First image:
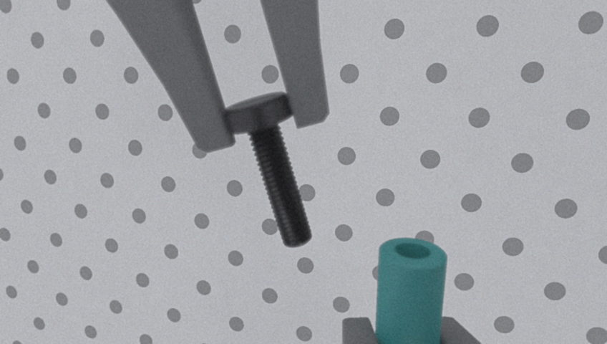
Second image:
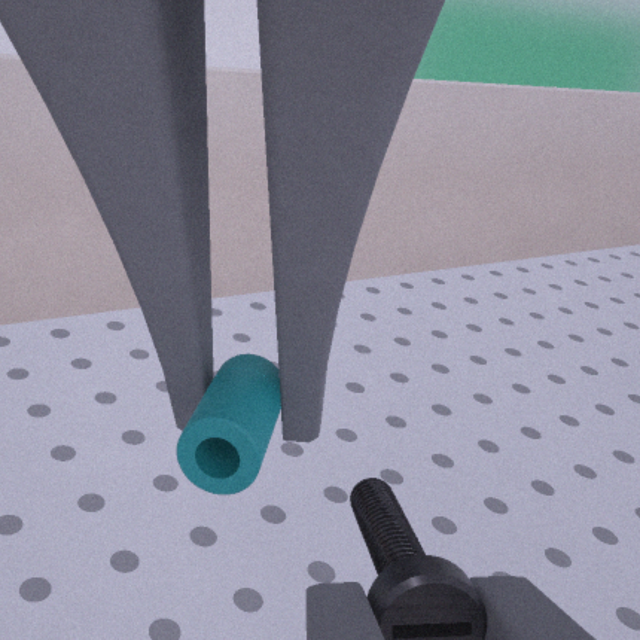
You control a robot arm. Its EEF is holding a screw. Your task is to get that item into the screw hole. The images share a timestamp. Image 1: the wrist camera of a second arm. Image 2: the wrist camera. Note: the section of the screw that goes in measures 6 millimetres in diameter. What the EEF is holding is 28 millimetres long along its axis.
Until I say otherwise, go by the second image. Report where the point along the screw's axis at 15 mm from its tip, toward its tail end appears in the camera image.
[399, 558]
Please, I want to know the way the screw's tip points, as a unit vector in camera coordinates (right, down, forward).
[-0.03, -0.18, 0.98]
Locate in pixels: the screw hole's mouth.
[217, 458]
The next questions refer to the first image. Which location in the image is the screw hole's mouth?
[412, 250]
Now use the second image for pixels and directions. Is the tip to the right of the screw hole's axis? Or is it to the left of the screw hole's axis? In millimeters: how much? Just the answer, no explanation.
21.5 mm right
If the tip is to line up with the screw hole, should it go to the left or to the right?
left
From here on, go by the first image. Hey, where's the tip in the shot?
[297, 239]
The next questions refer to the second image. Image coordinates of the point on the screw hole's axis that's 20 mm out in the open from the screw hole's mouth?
[176, 546]
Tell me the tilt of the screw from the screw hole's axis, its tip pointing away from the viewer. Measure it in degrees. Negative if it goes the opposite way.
9
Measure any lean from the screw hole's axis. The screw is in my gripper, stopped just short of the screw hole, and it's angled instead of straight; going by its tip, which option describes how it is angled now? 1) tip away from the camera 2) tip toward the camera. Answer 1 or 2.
1
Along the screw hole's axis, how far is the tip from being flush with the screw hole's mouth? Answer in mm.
0.9 mm
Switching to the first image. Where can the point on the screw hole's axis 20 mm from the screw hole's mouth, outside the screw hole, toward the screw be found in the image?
[419, 143]
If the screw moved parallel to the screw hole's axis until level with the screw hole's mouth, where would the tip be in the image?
[298, 243]
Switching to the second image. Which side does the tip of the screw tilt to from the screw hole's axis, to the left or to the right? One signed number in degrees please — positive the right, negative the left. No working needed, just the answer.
-13
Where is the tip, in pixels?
[371, 497]
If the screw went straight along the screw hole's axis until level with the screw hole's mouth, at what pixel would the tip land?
[371, 493]
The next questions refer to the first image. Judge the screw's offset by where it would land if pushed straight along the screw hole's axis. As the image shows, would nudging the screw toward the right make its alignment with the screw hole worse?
No
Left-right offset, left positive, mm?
21.5 mm
